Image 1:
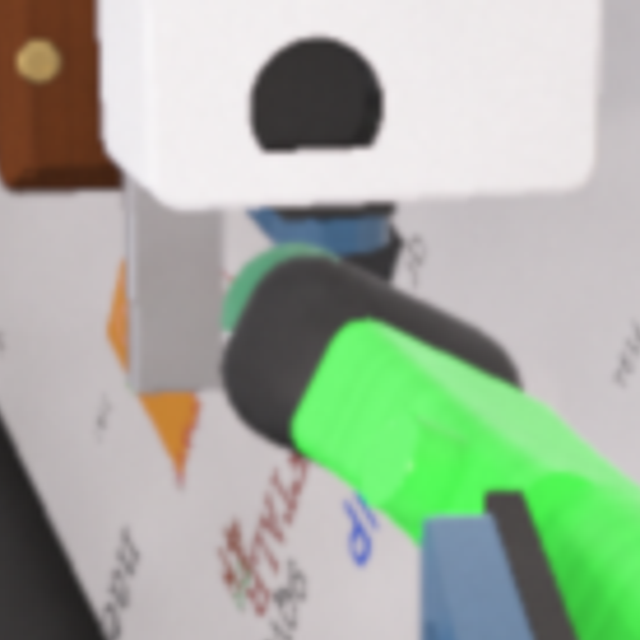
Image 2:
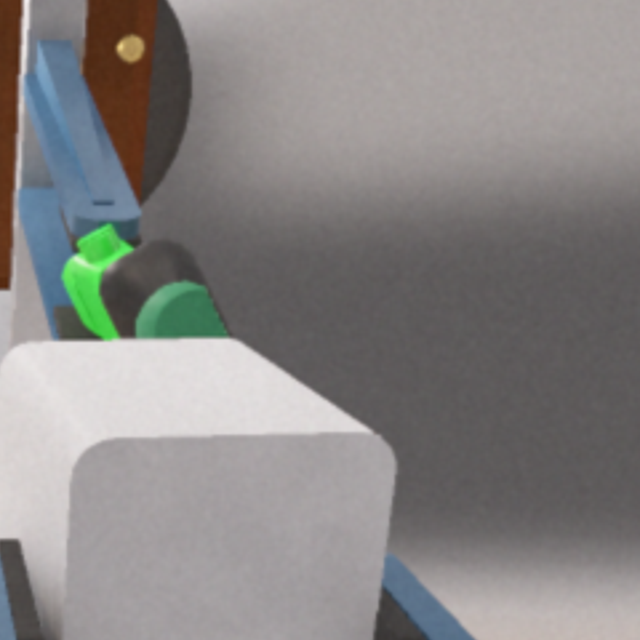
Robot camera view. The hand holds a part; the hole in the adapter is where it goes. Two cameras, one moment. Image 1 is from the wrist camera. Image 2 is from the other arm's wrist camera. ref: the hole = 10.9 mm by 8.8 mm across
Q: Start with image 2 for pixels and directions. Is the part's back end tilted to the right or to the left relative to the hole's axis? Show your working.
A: Tip at (198, 334)
50 mm back along its center line: (124, 299)
If it were straight, that would be at (95, 260)
The difference has a component of 30.5 px to the right
At about 7.21 px/mm, that's 30.5 / 7.21 = 4.2 mm
Its back end leans asin(4.2 / 50) = 5° that way, so its tip points to the left
Answer: right
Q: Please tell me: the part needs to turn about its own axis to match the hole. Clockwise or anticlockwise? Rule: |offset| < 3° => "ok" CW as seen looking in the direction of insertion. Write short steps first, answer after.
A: Across its tip, its midline runs from (166, 350) to (229, 317)
Matched to the hole, that would run from (163, 334) to (232, 334)
So it's rolled about 28° clockwise
Answer: anticlockwise
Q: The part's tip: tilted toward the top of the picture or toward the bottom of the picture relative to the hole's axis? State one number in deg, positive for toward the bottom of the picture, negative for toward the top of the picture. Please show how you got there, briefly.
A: Tip at (198, 334)
50 mm back along its center line: (124, 299)
If it were straight, that would be at (95, 260)
The difference has a component of 39.5 px toward the bottom of the picture
At about 7.41 px/mm, that's 39.5 / 7.41 = 5.3 mm
Its back end leans asin(5.3 / 50) = 6° that way, so its tip points toward the top of the picture
Answer: -6
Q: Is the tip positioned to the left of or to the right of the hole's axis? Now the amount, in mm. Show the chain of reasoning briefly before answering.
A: Tip at (198, 334), hole at (160, 485)
Gap along the axis ≈ 28.5 mm
Pushed straight in, it lands at (288, 399)
Its miss has a component of 121.2 px to the right
Scale that way ≈ 11.06 px/mm
Offset = 121.2 / 11.06 = 11.0 mm
Answer: right, 11.0 mm
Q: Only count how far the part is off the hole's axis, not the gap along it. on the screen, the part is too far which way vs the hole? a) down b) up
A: b
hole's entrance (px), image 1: (316, 108)
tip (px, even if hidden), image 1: (289, 313)
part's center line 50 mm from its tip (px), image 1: (569, 548)
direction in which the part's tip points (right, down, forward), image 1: [-0.27, -0.34, 0.90]
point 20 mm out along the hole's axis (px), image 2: (110, 427)
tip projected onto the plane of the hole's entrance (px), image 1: (224, 255)
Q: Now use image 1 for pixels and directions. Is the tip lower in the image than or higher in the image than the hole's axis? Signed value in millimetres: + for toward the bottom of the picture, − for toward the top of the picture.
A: 11.1
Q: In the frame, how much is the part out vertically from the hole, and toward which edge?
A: 11.1 mm, toward the bottom edge
